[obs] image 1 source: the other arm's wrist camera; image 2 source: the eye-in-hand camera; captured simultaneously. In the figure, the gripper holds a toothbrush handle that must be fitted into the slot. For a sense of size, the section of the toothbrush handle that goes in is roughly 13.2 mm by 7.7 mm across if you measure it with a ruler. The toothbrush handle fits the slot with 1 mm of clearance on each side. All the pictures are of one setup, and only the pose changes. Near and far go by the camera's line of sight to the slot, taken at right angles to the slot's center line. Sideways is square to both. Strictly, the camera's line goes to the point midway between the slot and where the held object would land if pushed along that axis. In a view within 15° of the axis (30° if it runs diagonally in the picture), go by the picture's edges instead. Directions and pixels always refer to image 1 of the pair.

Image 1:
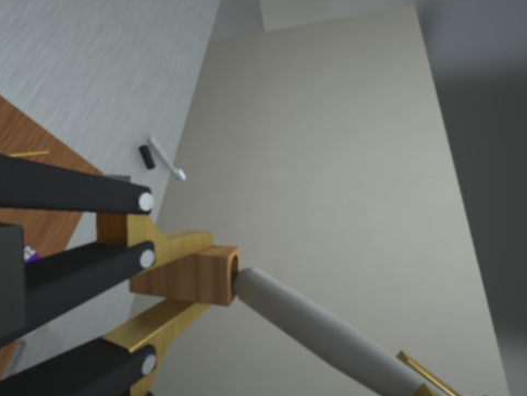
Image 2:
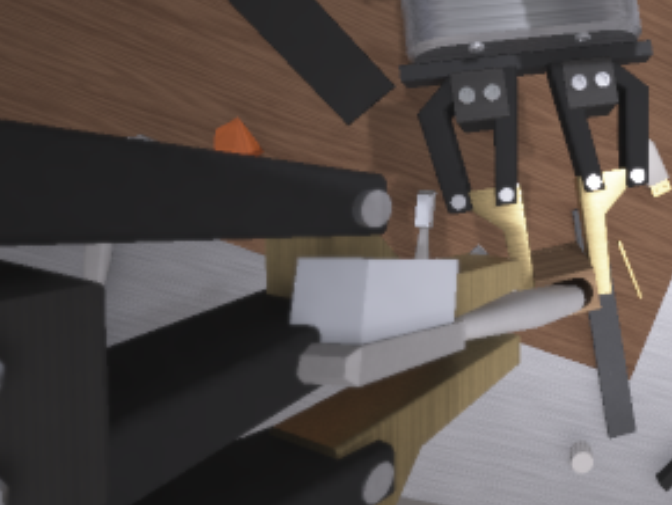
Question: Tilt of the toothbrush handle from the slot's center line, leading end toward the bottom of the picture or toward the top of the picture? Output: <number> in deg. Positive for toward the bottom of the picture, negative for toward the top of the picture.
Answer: -24.0
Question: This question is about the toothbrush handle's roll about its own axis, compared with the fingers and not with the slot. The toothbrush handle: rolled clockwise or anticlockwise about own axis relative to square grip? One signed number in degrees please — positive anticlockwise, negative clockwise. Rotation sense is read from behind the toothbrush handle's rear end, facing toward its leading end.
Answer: 2.6
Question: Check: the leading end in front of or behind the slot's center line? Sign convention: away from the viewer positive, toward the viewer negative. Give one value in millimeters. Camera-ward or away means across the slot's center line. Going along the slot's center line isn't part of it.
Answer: 0
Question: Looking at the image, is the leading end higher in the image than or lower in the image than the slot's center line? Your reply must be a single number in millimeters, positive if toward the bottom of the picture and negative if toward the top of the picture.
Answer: 1
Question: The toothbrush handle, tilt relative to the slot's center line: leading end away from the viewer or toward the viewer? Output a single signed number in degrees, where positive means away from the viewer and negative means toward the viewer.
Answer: 8.6

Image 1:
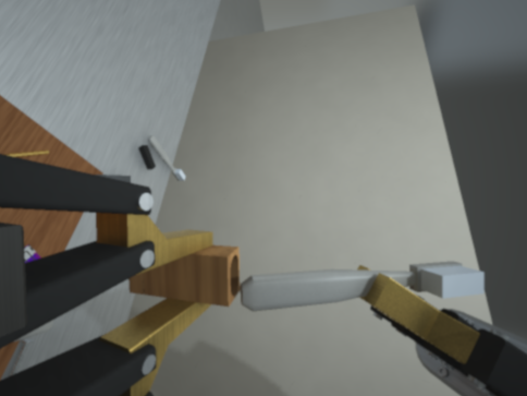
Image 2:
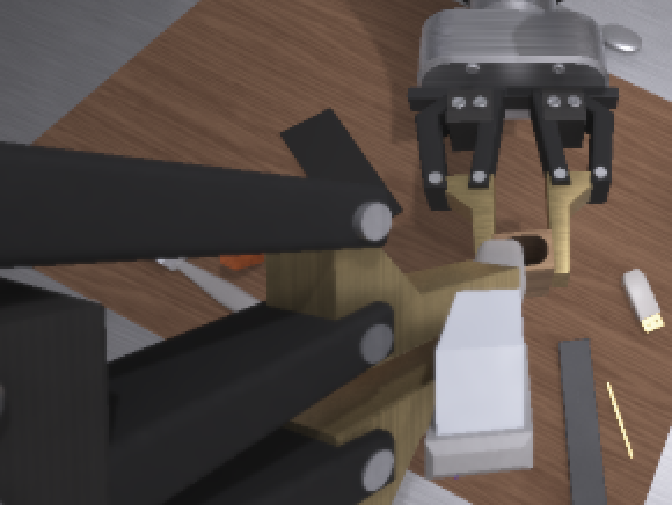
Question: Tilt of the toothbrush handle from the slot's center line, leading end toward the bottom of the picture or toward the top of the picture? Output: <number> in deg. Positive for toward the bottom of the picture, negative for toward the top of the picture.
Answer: 10.6
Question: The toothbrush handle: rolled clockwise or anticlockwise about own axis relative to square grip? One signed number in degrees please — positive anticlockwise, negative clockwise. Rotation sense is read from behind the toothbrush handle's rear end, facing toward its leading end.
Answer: 0.0
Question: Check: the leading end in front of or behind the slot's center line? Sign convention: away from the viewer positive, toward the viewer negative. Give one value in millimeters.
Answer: 3
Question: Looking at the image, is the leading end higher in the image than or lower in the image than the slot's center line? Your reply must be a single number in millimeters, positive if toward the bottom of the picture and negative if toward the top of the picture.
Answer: 6
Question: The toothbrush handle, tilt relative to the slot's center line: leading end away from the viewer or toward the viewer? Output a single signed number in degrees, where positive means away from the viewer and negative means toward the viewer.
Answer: -25.9

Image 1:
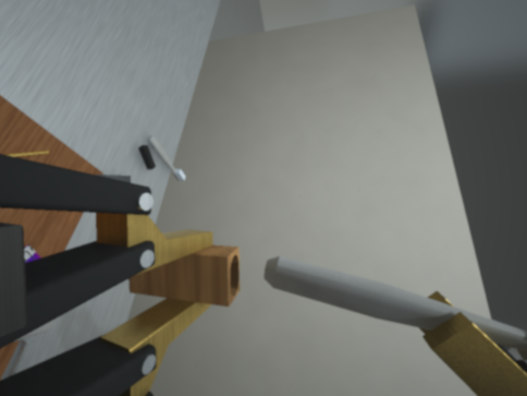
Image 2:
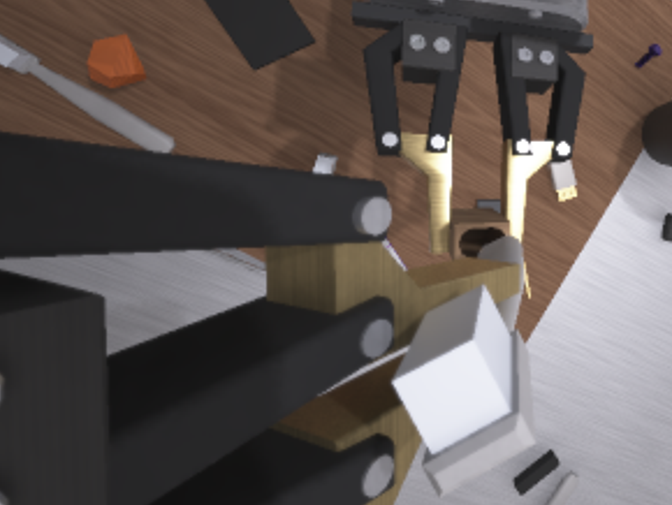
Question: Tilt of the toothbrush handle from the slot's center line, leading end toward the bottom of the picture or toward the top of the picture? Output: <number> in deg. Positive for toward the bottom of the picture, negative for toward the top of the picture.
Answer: -9.8
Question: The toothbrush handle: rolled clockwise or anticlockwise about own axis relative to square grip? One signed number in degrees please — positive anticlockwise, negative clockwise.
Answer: 25.8
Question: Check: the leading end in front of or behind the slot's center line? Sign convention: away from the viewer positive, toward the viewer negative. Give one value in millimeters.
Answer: -1
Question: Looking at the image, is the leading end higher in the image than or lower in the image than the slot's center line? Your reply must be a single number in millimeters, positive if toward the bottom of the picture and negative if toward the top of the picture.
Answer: -3
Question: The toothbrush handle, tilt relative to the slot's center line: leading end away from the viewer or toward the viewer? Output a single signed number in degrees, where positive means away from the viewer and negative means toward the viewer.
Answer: -5.0

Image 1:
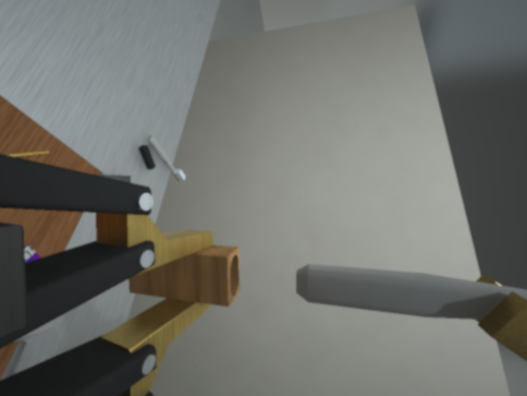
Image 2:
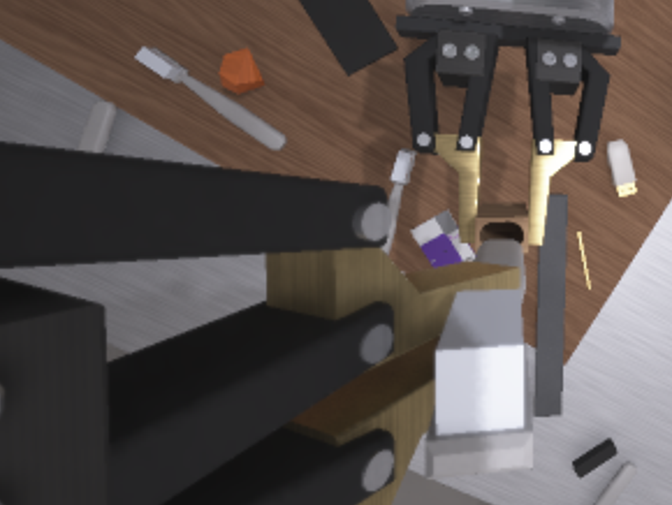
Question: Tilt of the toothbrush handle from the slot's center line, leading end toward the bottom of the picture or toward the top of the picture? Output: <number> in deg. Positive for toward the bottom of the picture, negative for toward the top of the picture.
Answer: 0.0
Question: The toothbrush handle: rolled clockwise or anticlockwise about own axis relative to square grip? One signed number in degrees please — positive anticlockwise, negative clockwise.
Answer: 0.0
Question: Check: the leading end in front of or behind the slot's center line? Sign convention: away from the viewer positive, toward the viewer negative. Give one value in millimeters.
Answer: 0
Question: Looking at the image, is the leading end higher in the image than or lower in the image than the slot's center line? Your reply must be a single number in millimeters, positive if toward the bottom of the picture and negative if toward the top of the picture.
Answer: 0
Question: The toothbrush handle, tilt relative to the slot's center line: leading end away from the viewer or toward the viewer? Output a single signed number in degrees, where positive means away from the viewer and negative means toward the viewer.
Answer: 0.0
